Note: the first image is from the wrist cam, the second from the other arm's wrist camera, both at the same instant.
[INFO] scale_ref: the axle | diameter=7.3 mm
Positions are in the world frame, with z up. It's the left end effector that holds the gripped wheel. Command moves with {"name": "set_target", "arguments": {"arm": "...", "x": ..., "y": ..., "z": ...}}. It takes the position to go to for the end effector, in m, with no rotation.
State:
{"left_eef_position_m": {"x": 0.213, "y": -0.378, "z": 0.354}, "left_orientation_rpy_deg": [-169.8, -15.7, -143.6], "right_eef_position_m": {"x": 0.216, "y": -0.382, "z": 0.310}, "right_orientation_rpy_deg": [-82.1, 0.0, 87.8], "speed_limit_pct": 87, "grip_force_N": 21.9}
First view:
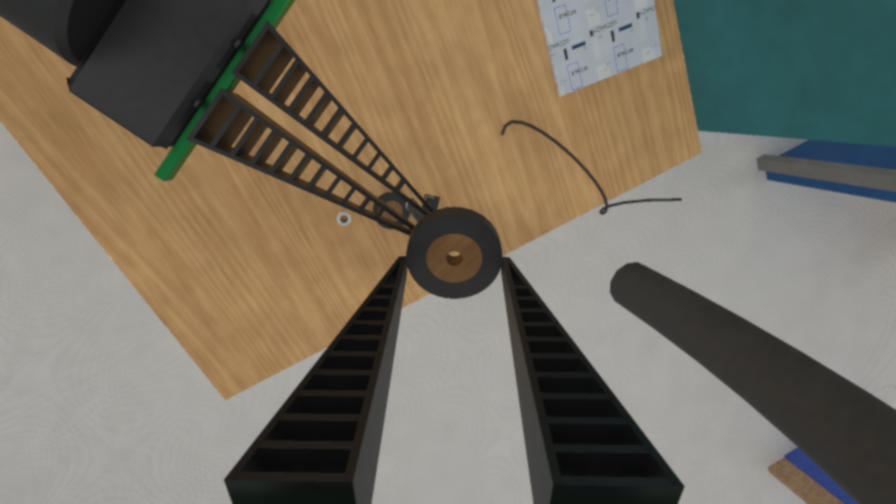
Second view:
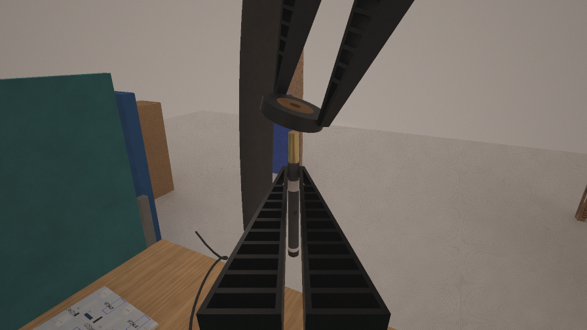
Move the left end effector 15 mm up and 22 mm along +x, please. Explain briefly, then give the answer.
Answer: Now at {"x": 0.213, "y": -0.378, "z": 0.354}
Move by {"x": 0.022, "y": 0.000, "z": 0.015}
x: 0.213 + 0.022 = 0.235
y: -0.378 + 0.000 = -0.378
z: 0.354 + 0.015 = 0.369
Answer: {"name": "set_target", "arguments": {"arm": "left", "x": 0.235, "y": -0.378, "z": 0.369}}
